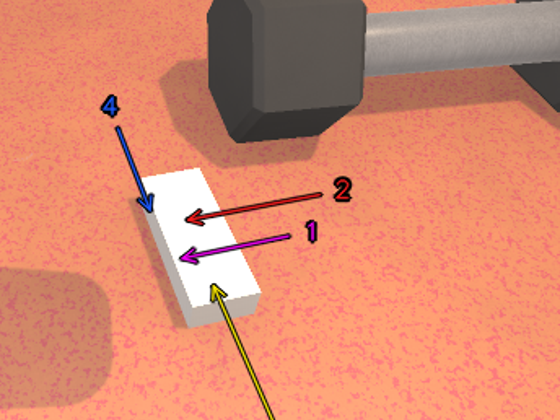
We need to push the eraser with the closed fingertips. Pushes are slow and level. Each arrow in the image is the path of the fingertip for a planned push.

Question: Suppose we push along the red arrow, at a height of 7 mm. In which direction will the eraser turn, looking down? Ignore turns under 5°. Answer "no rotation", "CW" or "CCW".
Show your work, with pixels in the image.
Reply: The push goes from [320, 194] to [188, 219].
In the image, it goes mostly left.
The center of mass is at [194, 241].
The push's line passes above the center of mass.
Pushing left, above the center of mass, turns it counterclockwise.
Answer: CCW
